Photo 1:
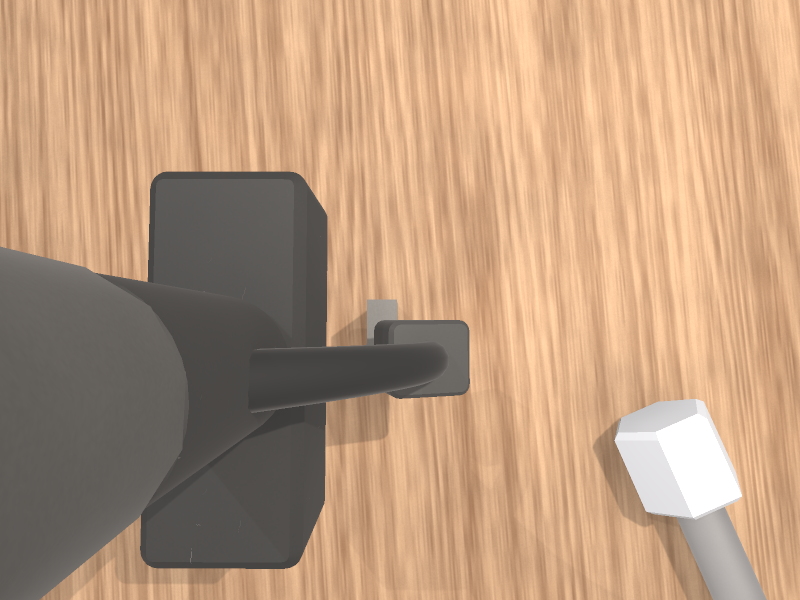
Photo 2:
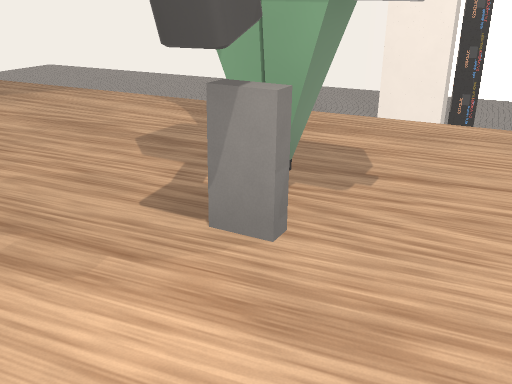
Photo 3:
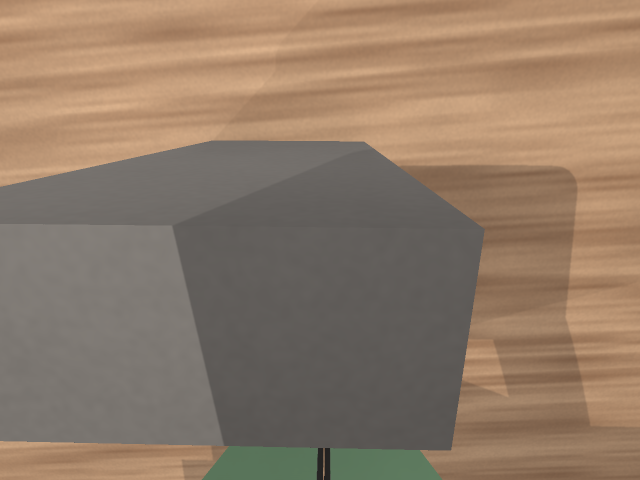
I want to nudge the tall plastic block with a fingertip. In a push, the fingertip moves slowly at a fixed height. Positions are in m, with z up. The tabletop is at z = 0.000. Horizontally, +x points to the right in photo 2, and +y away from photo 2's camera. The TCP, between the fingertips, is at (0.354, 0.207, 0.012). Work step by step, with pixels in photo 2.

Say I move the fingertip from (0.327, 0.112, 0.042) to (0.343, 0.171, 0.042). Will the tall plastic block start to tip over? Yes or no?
Center of mass: (248, 159)
Path: (200, 177) to (252, 132)
The push is 0.042 m up, and the edge of the base is 0.008 m past the center of mass.
Tipping takes table friction over about 0.2, and most tables have more.
Answer: Yes
